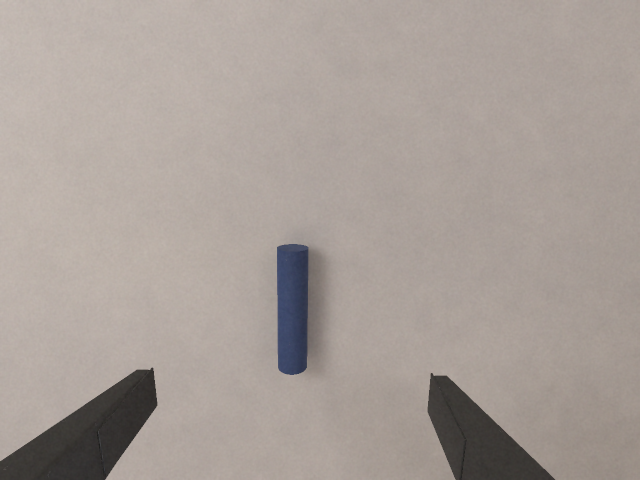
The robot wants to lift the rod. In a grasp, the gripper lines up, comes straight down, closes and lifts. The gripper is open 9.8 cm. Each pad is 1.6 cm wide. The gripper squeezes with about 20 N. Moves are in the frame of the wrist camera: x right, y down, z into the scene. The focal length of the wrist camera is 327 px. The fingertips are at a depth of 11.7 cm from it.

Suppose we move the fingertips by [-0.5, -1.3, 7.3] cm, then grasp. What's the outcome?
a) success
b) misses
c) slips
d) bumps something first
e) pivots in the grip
a

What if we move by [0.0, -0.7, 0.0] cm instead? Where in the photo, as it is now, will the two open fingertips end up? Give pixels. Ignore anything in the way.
[155, 367] and [428, 372]

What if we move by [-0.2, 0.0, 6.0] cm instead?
[207, 337] and [387, 340]

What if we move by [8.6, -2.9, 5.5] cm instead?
[371, 286] and [559, 288]

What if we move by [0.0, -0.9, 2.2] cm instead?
[181, 341] and [411, 345]
